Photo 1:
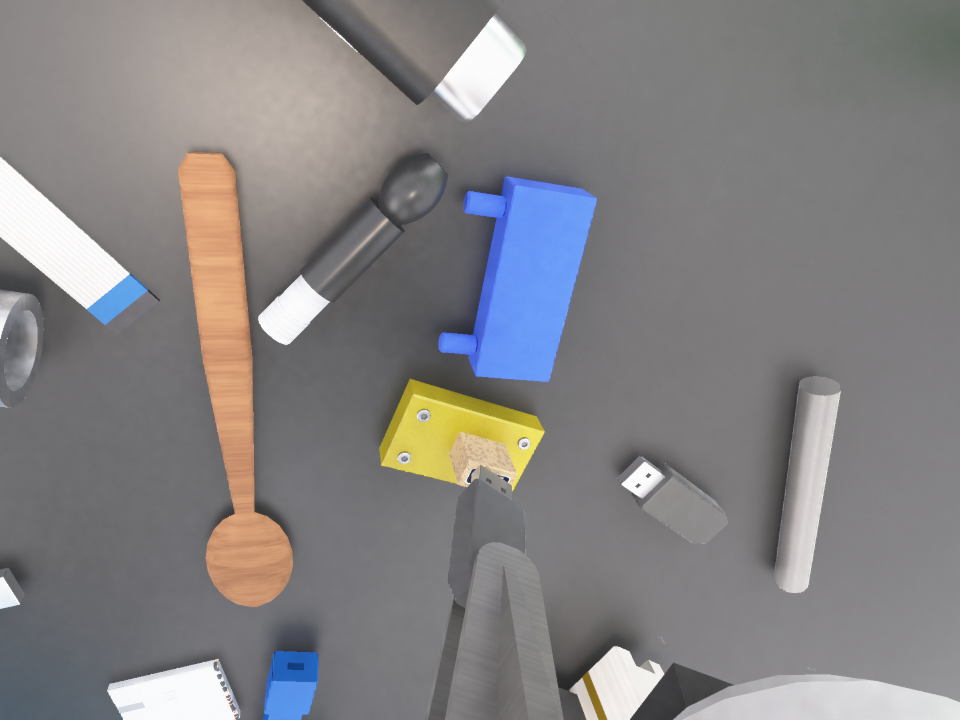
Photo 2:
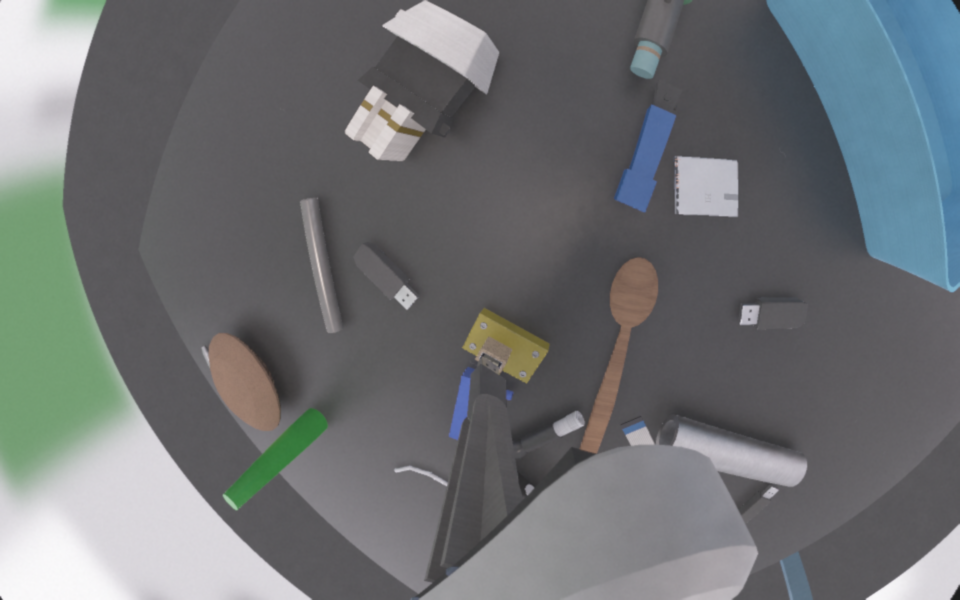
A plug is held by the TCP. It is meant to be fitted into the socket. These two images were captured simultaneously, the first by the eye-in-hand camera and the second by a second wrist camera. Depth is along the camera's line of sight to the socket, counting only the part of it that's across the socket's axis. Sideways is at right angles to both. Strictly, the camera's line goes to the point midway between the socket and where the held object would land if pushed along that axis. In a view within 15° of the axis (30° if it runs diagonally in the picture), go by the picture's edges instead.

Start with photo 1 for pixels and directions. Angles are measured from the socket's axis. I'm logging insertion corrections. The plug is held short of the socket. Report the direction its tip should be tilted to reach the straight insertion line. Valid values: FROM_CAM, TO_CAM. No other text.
TO_CAM
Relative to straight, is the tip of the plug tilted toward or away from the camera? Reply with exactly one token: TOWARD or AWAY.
AWAY
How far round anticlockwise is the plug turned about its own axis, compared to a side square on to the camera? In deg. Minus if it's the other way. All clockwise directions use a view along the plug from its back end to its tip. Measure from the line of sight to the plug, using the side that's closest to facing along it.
-35.4
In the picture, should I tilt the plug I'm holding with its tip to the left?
Yes
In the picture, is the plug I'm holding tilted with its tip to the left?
No
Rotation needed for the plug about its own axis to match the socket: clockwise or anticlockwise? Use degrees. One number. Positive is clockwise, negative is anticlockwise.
-12.8
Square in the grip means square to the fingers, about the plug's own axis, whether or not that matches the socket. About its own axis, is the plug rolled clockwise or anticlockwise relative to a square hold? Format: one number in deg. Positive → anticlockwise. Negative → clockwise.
-13.6
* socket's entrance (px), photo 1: (488, 479)
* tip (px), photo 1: (491, 479)
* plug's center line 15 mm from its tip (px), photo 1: (490, 510)
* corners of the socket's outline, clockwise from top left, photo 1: (472, 468), (510, 477), (503, 491), (465, 482)
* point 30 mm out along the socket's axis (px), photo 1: (512, 550)
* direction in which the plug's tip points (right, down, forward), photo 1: [0.04, -0.39, 0.92]
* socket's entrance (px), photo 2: (490, 361)
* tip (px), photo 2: (488, 364)
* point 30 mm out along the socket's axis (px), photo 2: (475, 389)
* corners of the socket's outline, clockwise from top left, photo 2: (482, 352), (502, 363), (498, 369), (479, 359)
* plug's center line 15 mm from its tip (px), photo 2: (488, 380)
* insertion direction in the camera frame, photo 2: [0.28, -0.32, 0.91]
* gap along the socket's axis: 1.7 mm
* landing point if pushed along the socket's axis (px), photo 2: (489, 362)
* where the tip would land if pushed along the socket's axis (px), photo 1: (490, 476)
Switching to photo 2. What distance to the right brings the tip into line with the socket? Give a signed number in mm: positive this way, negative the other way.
0.3
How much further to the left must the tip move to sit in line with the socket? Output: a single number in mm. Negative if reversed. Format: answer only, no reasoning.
-0.3
